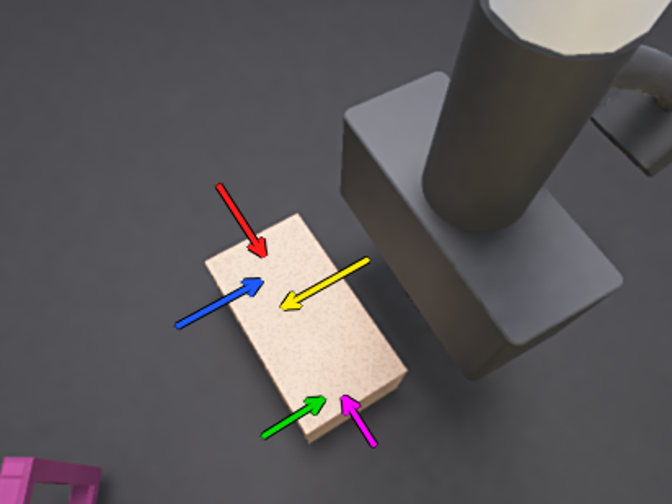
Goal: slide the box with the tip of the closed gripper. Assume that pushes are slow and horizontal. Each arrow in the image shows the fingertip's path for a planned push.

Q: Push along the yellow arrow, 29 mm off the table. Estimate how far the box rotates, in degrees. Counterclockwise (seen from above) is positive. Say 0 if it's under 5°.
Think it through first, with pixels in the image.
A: The push goes from (366, 260) to (284, 306).
In the image, it goes mostly left.
The center of mass is at (303, 326). Projected to the push's height, it's at (302, 322).
The push's line passes above the center of mass.
Pushing left, above the center of mass, turns it counterclockwise.
Answer: 15
